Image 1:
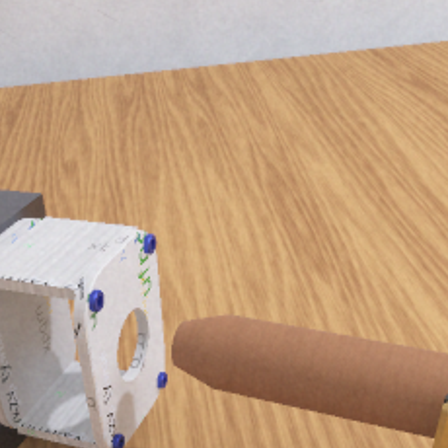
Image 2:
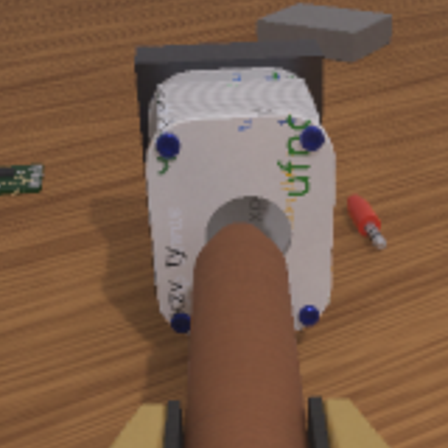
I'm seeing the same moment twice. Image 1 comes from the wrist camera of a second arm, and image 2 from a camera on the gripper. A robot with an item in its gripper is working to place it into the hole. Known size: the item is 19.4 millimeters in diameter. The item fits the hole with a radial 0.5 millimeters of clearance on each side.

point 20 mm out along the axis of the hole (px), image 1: (200, 356)
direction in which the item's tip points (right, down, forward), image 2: [-0.03, -0.58, 0.82]
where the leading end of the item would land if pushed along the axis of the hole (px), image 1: (127, 334)
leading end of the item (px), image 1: (181, 344)
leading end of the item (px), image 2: (239, 248)
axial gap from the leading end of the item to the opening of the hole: 15.9 mm
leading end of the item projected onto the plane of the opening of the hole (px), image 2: (235, 217)
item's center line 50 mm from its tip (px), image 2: (244, 378)

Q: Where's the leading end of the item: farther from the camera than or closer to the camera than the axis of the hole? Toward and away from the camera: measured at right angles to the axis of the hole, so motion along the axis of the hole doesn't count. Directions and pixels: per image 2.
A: closer

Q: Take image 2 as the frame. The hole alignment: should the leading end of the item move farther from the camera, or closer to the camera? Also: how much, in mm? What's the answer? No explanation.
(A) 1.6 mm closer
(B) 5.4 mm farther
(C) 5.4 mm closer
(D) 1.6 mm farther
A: B
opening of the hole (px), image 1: (133, 345)

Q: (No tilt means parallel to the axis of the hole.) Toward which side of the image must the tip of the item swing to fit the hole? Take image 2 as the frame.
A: Left

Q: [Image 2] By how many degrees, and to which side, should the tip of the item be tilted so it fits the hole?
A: 2.9° to the left
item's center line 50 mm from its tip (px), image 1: (372, 382)
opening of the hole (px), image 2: (248, 237)
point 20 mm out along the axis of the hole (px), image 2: (255, 277)
